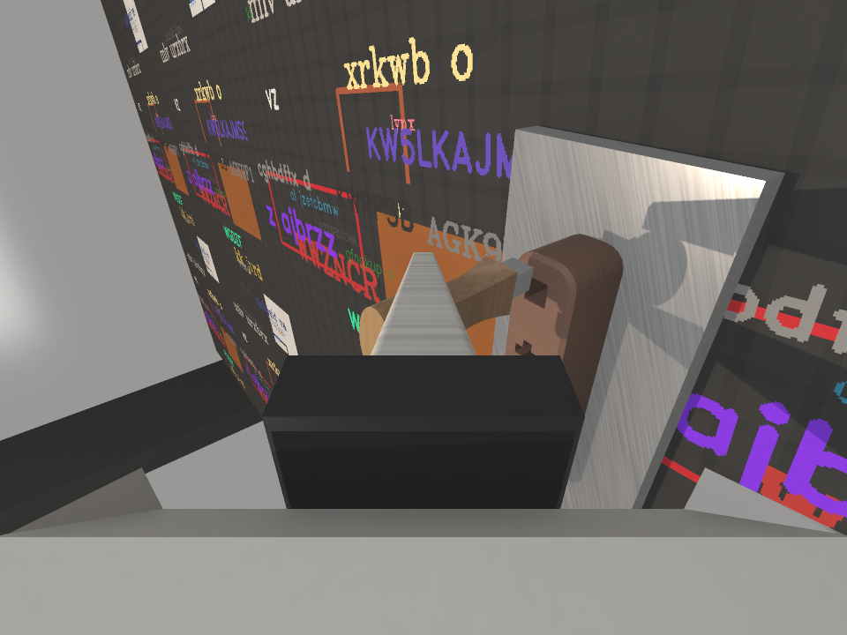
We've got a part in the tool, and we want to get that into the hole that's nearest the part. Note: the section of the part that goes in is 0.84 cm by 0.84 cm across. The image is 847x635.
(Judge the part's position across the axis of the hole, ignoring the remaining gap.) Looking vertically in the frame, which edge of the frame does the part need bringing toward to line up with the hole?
The bottom edge
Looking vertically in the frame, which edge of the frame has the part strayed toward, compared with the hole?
The top edge
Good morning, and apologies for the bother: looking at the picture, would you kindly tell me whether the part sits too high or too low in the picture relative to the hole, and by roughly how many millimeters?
Too high, by 8 mm
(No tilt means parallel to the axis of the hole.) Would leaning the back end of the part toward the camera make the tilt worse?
Yes
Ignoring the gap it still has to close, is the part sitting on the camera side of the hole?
Yes
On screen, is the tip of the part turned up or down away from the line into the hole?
up
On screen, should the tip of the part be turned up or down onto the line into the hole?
down
